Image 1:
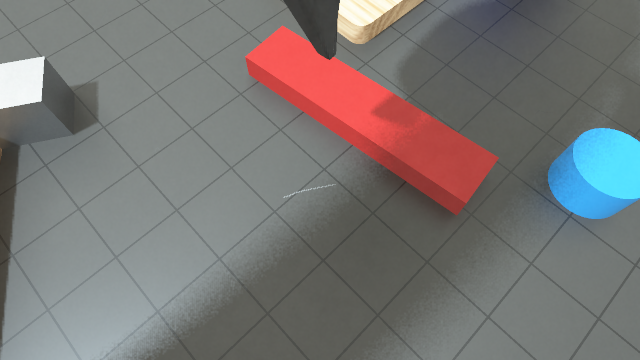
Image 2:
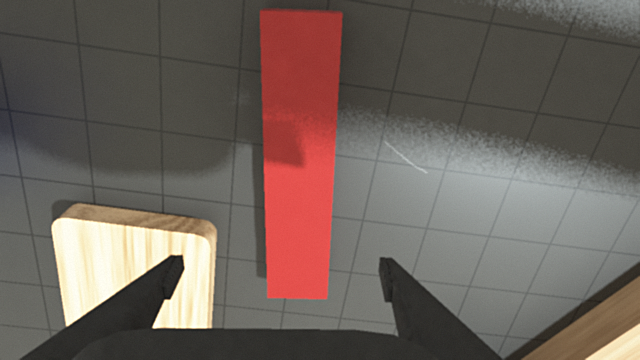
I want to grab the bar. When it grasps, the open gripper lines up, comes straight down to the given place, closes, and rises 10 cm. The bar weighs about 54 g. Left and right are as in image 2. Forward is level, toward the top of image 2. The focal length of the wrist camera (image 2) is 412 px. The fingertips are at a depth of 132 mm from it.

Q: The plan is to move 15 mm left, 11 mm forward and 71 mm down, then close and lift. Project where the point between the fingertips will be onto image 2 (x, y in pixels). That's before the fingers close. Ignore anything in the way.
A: (260, 148)

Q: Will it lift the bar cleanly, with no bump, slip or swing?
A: No.
